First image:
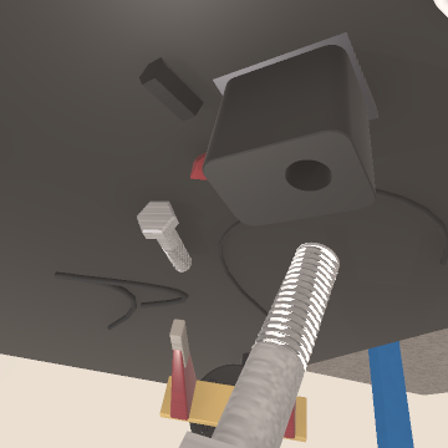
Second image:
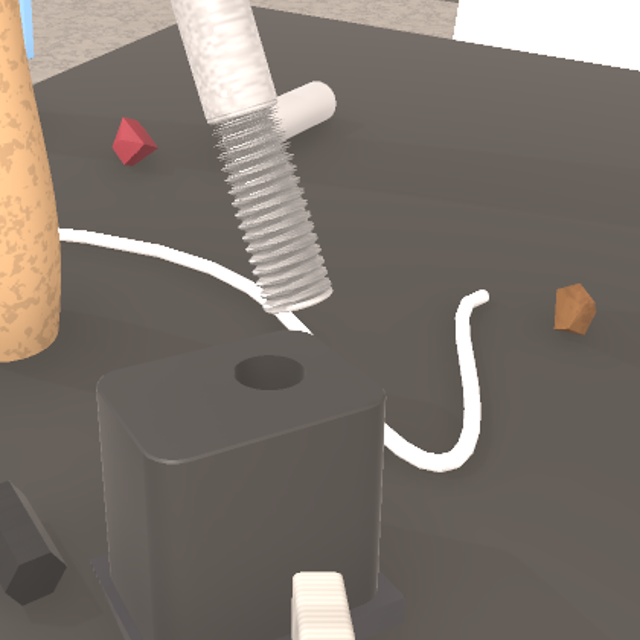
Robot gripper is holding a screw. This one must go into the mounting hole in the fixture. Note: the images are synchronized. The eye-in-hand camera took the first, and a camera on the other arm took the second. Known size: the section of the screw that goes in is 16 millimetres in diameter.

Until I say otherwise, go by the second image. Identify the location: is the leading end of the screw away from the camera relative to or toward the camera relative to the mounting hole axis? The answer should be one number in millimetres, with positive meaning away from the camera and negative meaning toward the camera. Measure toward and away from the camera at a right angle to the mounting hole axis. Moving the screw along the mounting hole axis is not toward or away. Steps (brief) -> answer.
The second image: tip at (298, 301), mounting hole at (269, 372)
The first image: tip at (318, 258), mounting hole at (308, 176)
Let g be the gap along the axis, d the offset away from the second image's camera, and s the offset to the right in the second image
s ≈ 6.7 mm
In the second image it looks 15.0 mm out along the axis: 0.88 g + 0.48 d - 0.01 s = 15.0
In the first image it looks 29.1 mm out along the axis: 0.74 g - 0.67 d + 0.08 s = 29.1
Solving: g = 25.2 mm, d = -14.8 mm
Answer: -14.8

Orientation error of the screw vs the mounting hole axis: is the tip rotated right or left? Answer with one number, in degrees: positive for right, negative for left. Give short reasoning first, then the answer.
Tip at (298, 301)
50 mm back along its center line: (232, 76)
If it were straight, that would be at (300, 68)
The difference has a component of 69.5 px left
At about 4.94 px/mm, that's 69.5 / 4.94 = 14.1 mm
Its tail end leans asin(14.1 / 50) = 16° that way, so its tip points right
Answer: 16

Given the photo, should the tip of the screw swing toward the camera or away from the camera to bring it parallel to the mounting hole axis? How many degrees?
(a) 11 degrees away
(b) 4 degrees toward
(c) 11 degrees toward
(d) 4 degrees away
a

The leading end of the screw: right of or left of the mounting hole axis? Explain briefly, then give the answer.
Tip at (298, 301), mounting hole at (269, 372)
Gap along the axis ≈ 25.1 mm
Pushed straight in, it lands at (298, 404)
Its miss has a component of 28.8 px right
Scale that way ≈ 4.32 px/mm
Offset = 28.8 / 4.32 = 6.7 mm
Answer: right
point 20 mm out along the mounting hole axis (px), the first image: (306, 219)
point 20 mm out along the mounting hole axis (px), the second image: (268, 295)
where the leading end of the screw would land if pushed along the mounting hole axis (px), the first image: (319, 203)
